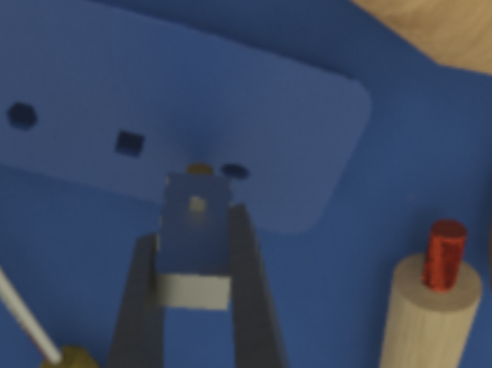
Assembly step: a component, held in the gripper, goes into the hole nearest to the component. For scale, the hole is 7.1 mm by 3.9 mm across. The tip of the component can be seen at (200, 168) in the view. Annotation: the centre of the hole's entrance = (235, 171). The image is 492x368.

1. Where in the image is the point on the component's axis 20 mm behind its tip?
(196, 217)

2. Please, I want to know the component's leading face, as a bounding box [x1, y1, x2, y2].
[186, 162, 213, 173]

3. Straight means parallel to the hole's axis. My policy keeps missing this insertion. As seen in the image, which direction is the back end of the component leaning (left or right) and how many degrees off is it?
Left, 2 degrees

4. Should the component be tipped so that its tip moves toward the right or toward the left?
Its tip should move toward the left.

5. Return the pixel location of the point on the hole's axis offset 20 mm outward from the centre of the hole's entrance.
(239, 222)

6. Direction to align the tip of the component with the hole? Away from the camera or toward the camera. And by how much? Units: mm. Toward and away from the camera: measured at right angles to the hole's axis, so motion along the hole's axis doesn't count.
away, 3 mm

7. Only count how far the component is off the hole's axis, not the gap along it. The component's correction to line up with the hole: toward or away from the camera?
Away

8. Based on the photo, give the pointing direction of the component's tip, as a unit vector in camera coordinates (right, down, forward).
[-0.02, -0.55, 0.83]

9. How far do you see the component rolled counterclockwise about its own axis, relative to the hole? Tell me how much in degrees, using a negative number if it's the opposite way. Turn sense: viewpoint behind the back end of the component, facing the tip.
14

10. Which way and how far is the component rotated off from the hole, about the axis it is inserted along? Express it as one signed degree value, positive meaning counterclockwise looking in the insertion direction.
+14°

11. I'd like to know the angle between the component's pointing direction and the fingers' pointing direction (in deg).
3°

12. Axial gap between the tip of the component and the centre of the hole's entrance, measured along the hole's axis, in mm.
2 mm

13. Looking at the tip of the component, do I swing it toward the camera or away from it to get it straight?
Toward

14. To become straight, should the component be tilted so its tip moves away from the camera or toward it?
It should be tilted so its tip moves toward the camera.

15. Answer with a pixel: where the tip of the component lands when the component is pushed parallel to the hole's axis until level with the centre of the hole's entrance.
(200, 162)

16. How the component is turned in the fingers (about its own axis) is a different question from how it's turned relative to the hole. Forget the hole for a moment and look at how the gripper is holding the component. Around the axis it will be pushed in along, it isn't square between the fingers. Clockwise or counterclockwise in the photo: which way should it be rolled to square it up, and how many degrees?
counterclockwise, 24 degrees

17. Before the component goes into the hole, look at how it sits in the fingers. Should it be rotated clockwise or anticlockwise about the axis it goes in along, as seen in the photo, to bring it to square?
It should be rotated anticlockwise.
